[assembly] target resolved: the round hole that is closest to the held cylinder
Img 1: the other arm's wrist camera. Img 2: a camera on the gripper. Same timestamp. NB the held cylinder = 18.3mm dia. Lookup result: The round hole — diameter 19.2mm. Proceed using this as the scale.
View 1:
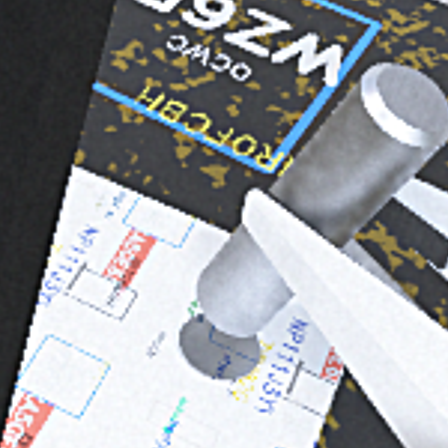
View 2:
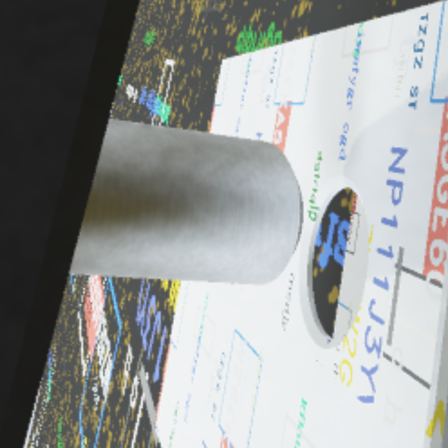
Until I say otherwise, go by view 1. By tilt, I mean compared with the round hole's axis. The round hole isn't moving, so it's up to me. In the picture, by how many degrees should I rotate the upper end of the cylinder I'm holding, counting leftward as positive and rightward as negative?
16°

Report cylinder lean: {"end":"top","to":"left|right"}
{"end":"top","to":"right"}

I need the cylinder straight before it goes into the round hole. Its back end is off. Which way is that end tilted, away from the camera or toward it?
Toward the camera.

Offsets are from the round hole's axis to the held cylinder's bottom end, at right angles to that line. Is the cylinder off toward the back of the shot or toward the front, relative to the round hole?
Toward the back
